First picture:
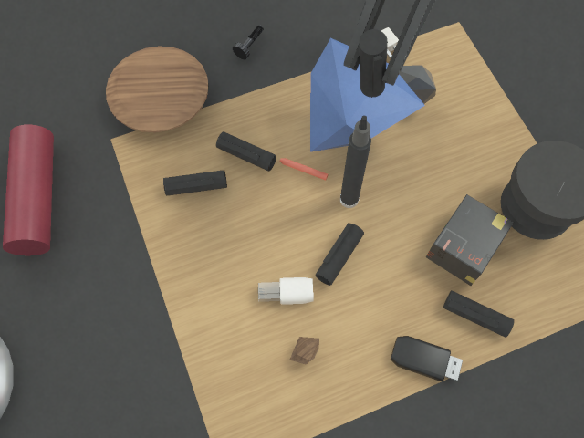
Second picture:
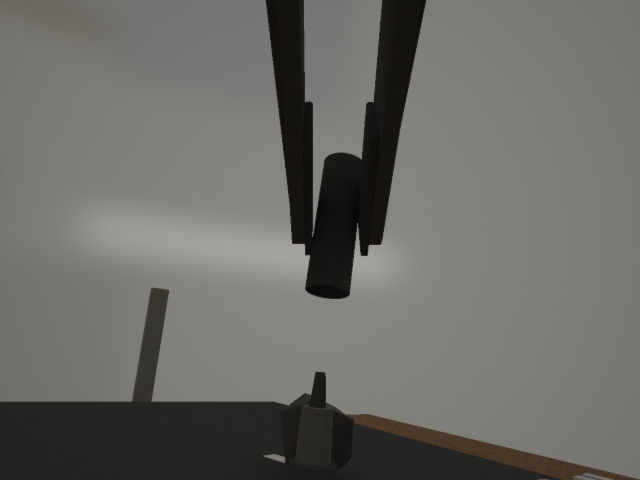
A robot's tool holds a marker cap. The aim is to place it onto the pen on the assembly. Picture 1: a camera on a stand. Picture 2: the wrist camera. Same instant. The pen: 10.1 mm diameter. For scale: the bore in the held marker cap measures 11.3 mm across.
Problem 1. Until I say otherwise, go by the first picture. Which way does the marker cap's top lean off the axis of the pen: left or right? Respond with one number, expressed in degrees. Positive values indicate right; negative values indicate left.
-5
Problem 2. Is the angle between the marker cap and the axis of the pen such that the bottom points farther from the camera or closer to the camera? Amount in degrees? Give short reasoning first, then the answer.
If it were straight, the marker cap would be seen about 36° from end-on
It's seen about 27° from end-on
Its top leans 36 - 27 = 9° closer to the camera, so its bottom points farther from the camera
Answer: 9° farther
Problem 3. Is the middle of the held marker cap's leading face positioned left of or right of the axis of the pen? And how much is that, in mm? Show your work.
Bottom at (372, 86), pen at (364, 117)
Gap along the axis ≈ 23.2 mm
Pushed straight on, it lands at (368, 110)
Its miss has a component of 2.2 px right
Scale that way ≈ 1.74 px/mm
Offset = 2.2 / 1.74 = 1.3 mm
Answer: 1.3 mm right
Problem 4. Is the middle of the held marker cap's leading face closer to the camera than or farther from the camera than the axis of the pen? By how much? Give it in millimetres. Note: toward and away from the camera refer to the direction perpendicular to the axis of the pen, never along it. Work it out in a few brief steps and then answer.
The first picture: bottom at (372, 86), pen at (364, 117)
The second picture: bottom at (327, 292), pen at (320, 372)
Let g be the gap along the axis, d the offset away from the first picture's camera, and s the offset to the right in the first picture
s ≈ 1.3 mm
In the first picture it looks 17.2 mm out along the axis: 0.55 g + 0.84 d = 17.2
In the second picture it looks 22.9 mm out along the axis: 1.0 g - 0.05 d - 0.01 s = 22.9
Solving: g = 23.2 mm, d = 5.3 mm
Answer: 5.3 mm farther
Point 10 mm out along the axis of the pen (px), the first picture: (366, 107)
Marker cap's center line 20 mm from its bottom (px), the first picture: (372, 68)
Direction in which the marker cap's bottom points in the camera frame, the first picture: [0.11, 0.25, 0.96]
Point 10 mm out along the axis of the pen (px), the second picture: (323, 338)
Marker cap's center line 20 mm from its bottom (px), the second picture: (335, 231)
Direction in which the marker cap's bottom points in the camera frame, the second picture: [-0.13, 0.91, -0.39]
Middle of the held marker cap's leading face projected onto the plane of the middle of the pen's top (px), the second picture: (320, 373)
